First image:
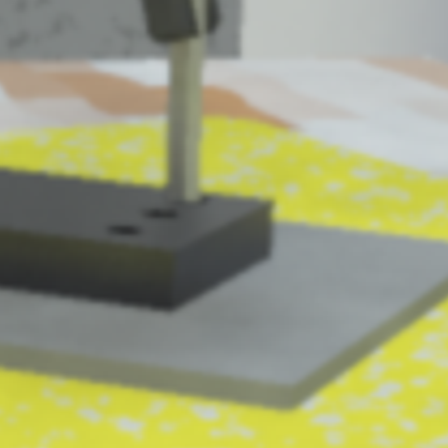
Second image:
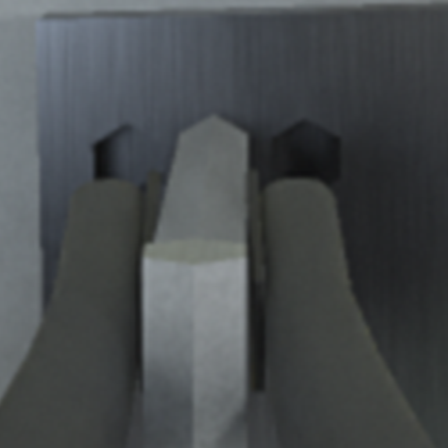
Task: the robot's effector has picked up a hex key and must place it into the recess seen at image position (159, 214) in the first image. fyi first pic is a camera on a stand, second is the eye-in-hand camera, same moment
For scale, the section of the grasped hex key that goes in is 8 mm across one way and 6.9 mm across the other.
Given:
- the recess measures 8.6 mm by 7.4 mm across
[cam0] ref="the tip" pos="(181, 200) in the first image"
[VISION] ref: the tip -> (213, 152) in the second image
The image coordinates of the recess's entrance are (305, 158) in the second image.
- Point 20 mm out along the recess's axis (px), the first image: (163, 119)
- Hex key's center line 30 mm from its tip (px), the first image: (185, 59)
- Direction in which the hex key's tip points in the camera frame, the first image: [-0.03, 0.99, 0.16]
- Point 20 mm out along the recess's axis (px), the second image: (318, 189)
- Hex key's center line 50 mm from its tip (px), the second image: (200, 266)
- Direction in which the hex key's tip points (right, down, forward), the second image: [0.01, 0.02, 1.00]
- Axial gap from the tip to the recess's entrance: 1.4 mm
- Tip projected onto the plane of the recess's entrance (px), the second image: (213, 150)
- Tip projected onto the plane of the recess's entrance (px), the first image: (181, 206)
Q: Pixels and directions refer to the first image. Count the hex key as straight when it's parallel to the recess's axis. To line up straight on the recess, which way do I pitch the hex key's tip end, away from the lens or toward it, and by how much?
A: Away from the lens, 2.1°
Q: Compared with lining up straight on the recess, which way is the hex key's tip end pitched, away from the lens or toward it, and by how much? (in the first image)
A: Toward the lens, 2.1°
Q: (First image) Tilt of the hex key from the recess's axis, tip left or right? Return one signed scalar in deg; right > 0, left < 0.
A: 1.1
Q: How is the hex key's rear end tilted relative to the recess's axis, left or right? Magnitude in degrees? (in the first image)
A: Left, 1.1°
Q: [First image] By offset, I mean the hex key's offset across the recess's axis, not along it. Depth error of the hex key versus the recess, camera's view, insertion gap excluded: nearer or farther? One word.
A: farther
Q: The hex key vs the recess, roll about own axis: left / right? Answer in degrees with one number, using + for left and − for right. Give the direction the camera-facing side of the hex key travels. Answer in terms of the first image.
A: 1.4
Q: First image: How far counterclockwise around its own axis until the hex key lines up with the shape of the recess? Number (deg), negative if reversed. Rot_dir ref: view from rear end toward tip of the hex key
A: 1.4
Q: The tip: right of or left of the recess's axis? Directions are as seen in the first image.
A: Right
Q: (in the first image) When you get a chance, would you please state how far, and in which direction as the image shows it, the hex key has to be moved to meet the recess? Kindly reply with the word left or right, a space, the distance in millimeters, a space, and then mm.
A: left 4.5 mm
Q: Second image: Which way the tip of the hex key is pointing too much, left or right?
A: It points too much to the right.
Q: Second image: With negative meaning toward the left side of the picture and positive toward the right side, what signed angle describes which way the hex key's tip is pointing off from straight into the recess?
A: +1.5°
